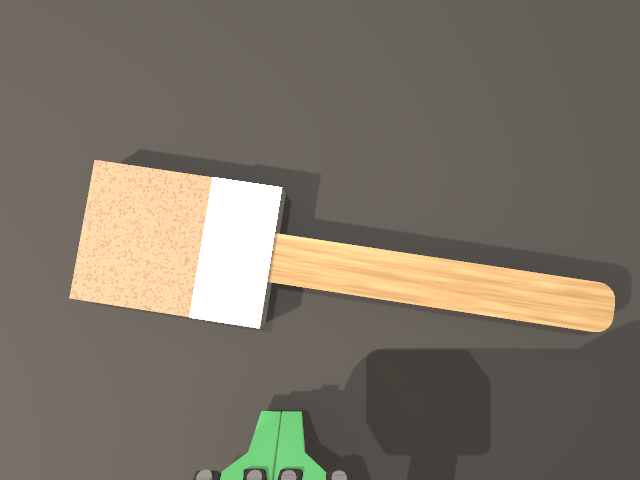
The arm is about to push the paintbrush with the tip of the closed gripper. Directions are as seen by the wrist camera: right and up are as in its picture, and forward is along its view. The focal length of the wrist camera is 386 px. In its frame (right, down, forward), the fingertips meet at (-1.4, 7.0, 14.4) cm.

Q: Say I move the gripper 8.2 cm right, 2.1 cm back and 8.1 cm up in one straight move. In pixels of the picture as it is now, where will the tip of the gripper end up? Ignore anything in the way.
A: (533, 205)

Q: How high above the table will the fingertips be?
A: 3.0 cm

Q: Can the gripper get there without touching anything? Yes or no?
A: Yes

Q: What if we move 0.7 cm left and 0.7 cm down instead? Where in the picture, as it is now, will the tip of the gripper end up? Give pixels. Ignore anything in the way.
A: (263, 447)

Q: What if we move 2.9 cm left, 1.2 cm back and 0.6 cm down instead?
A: (195, 461)
